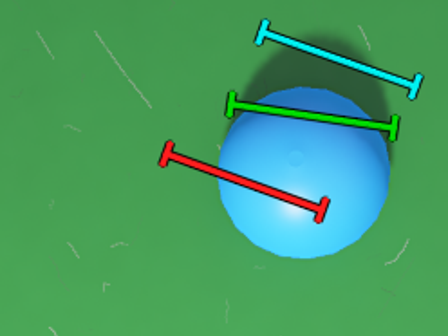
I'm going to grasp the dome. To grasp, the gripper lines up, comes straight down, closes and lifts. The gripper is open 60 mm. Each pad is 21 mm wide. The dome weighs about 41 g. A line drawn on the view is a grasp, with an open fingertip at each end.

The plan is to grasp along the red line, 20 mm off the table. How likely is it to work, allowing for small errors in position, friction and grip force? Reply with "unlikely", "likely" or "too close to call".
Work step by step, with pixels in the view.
Open fingertips: (166, 153) and (321, 210)
Way in: a finger hits the dome at (330, 179).
Answer: unlikely
